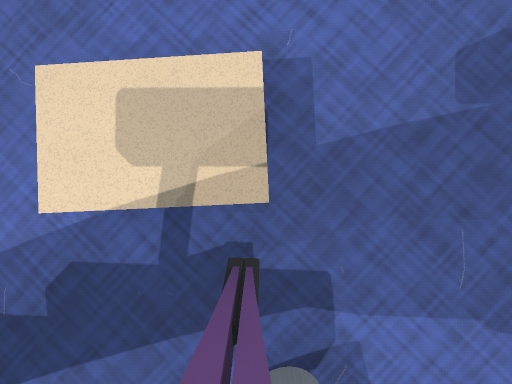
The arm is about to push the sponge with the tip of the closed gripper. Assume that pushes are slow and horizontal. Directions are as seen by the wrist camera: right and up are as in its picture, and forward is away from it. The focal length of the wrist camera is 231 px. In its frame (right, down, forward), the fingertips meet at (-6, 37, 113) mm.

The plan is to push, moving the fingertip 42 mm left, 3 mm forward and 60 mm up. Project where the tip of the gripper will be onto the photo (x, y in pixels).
(160, 146)

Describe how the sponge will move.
It slides along with almost no turn.
